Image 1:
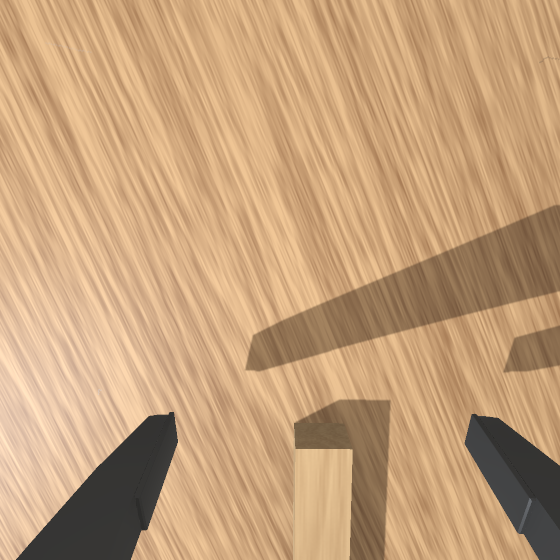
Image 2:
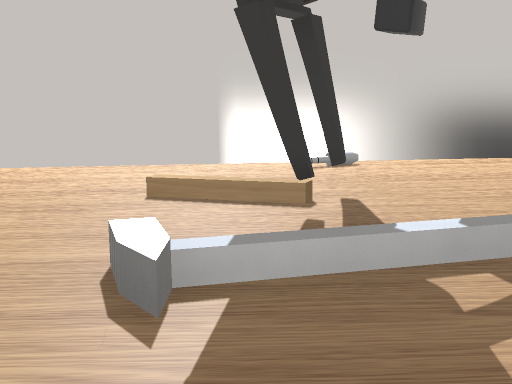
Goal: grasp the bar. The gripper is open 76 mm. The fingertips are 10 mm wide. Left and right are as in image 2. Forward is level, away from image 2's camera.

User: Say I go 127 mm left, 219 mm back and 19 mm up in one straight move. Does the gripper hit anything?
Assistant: No.
